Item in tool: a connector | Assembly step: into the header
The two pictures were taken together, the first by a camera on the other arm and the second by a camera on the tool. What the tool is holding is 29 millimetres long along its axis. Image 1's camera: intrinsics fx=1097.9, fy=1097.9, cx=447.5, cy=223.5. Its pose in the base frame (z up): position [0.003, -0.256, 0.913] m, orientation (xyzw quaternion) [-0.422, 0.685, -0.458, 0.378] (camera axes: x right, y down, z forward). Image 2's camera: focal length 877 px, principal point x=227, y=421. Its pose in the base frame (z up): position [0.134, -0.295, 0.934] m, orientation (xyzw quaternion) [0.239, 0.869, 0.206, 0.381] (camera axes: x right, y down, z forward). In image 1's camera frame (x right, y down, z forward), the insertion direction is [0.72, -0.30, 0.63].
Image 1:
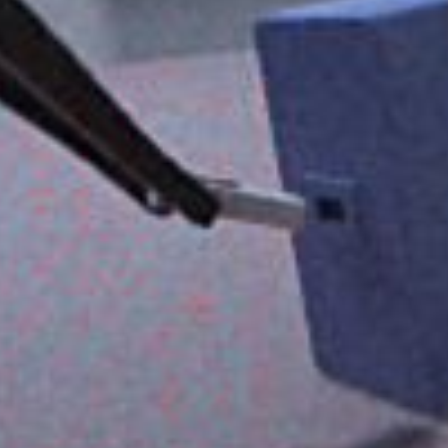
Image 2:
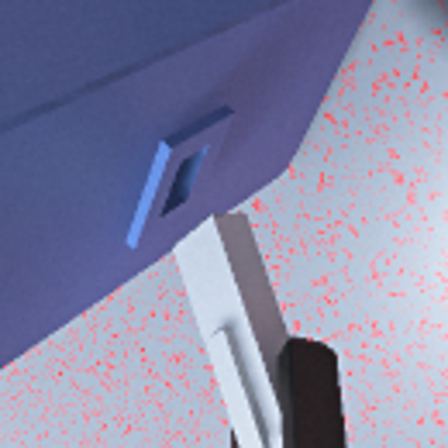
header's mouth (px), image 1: x=330, y=211
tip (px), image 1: x=299, y=213
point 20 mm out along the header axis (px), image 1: x=248, y=241
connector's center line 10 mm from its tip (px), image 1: x=251, y=204
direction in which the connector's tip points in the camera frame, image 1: [0.89, 0.16, 0.43]
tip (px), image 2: x=208, y=228
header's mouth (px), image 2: x=183, y=182
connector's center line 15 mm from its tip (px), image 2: x=246, y=340
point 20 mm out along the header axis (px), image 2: x=306, y=282
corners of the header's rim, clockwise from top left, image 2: x=180, y=161, x=209, y=145, x=186, y=201, x=159, y=218
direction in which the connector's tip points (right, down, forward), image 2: [-0.32, -0.94, 0.11]
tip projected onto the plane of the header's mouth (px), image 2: x=172, y=200
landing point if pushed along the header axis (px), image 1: x=322, y=205
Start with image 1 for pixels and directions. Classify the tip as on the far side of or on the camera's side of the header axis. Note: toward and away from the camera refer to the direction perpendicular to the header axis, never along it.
far side
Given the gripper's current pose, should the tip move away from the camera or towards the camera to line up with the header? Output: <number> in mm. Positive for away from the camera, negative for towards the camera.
-2
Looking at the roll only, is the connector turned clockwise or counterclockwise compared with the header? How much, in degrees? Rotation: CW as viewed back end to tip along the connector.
4 degrees clockwise
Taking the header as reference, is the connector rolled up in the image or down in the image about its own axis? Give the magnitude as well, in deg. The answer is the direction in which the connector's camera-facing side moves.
4 degrees down
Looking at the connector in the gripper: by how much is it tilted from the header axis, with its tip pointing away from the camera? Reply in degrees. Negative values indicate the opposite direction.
-12
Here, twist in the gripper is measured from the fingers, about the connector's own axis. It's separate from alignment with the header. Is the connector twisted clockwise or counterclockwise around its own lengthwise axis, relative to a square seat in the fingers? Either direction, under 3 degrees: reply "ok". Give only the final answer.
clockwise
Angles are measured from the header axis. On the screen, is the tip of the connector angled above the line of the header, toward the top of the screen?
No
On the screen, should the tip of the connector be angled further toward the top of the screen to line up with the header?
Yes
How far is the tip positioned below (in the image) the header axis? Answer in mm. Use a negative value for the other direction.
-2
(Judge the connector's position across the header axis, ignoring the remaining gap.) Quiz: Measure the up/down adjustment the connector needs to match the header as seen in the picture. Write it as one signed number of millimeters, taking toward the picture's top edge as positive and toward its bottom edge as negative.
-2 mm
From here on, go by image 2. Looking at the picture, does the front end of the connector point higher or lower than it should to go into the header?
higher
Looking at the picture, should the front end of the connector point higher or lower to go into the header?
lower
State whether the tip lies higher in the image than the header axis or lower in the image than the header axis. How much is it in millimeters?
3 mm lower
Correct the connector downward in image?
No
